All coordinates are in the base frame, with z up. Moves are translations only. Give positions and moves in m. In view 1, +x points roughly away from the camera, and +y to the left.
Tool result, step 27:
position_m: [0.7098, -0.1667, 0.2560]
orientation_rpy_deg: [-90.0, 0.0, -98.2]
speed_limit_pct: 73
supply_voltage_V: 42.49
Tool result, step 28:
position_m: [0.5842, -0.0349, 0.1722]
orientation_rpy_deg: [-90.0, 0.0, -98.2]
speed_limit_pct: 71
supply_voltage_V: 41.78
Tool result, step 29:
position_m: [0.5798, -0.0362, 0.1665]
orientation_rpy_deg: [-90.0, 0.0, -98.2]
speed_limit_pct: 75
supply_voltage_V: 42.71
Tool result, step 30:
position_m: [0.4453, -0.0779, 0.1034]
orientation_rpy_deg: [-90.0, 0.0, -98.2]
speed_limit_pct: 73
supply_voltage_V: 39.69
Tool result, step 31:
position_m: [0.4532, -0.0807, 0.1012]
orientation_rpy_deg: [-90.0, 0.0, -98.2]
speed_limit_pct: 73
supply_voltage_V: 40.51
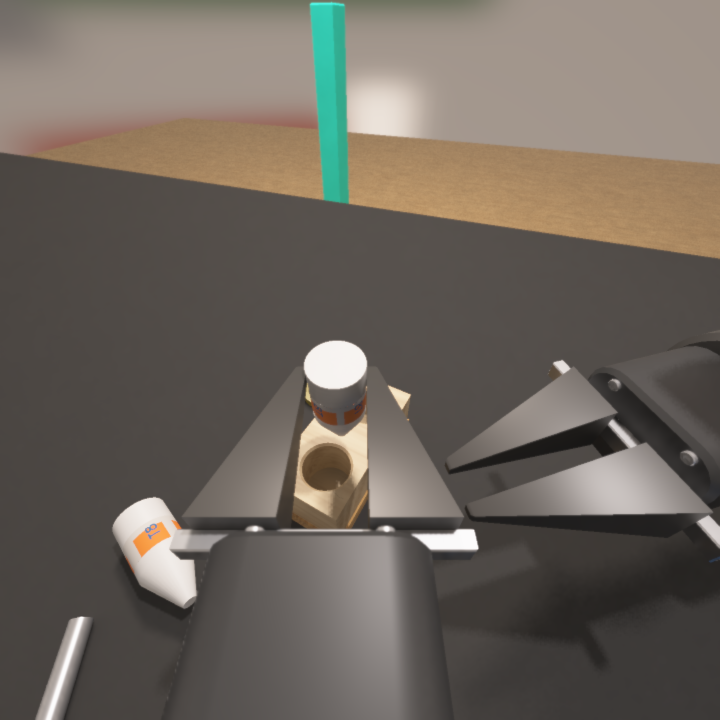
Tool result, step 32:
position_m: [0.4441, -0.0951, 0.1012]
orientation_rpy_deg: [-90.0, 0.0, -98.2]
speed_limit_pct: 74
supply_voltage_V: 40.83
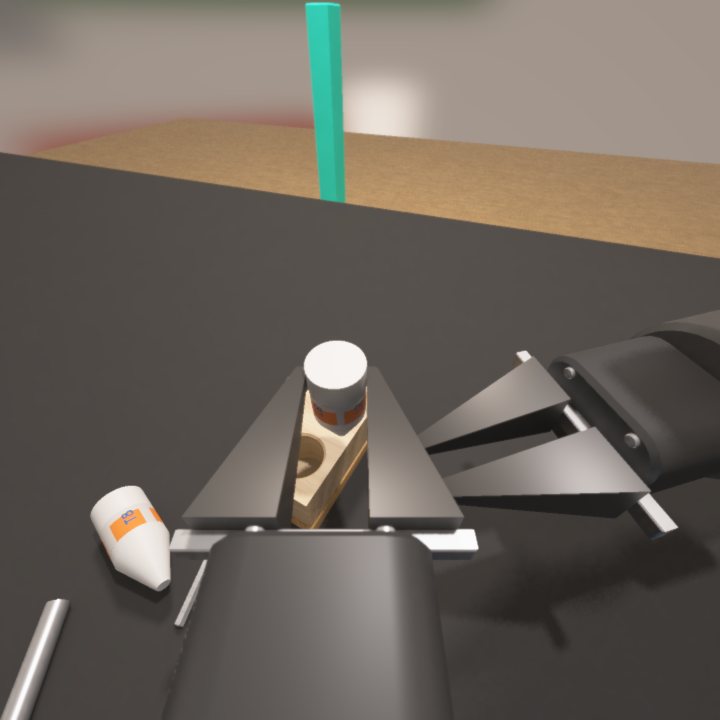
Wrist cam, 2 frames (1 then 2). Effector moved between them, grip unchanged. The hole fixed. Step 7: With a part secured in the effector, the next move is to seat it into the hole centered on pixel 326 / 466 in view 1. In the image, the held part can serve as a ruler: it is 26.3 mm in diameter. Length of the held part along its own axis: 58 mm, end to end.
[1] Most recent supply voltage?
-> 40.83 V
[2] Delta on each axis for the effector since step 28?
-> [-0.1401, -0.0602, -0.0710]
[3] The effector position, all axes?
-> [0.4441, -0.0951, 0.1012]
